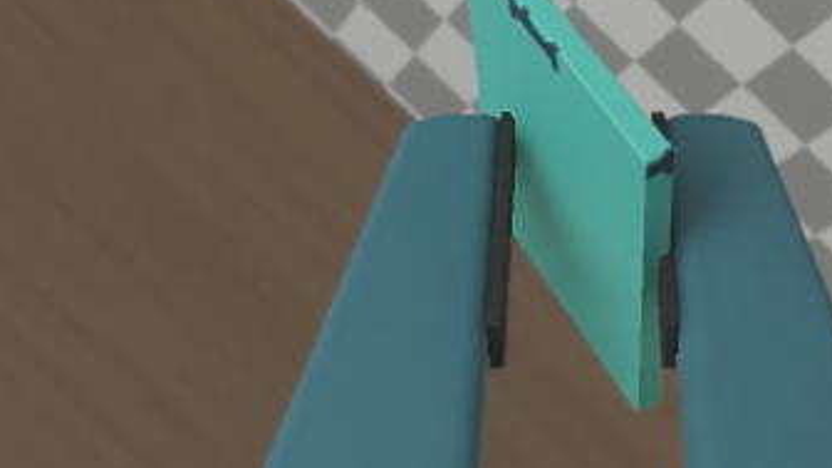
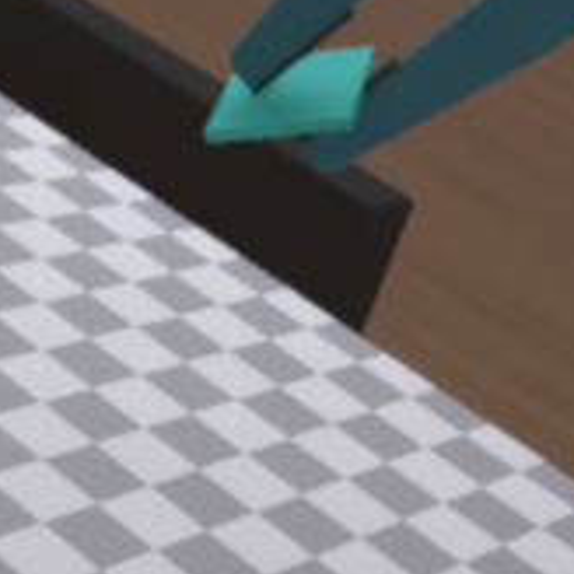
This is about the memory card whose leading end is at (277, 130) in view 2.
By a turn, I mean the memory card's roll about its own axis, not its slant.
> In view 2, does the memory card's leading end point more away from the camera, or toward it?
toward
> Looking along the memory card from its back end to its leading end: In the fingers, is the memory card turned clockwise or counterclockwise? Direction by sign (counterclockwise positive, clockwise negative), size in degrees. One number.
31
